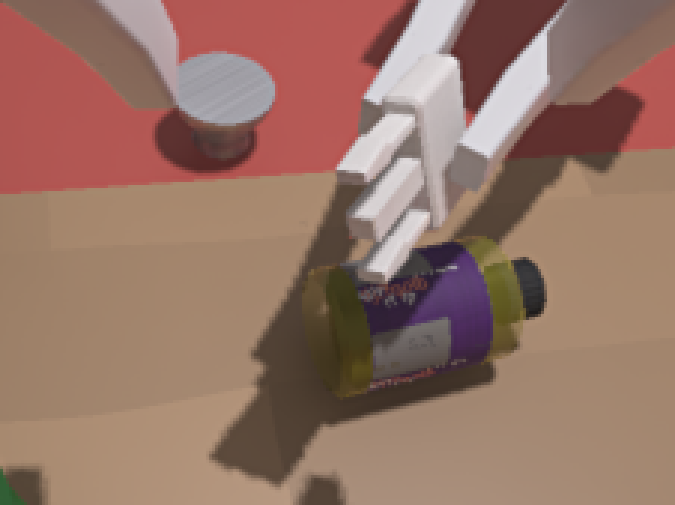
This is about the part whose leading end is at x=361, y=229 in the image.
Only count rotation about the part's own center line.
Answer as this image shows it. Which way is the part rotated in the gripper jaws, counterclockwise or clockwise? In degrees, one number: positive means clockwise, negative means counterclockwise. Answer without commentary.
-23
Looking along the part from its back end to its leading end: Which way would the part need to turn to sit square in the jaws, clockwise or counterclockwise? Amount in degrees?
counterclockwise, 23°
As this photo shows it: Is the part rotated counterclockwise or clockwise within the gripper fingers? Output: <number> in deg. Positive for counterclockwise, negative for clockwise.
+23
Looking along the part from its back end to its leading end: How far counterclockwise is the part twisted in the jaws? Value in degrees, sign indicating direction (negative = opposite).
-23
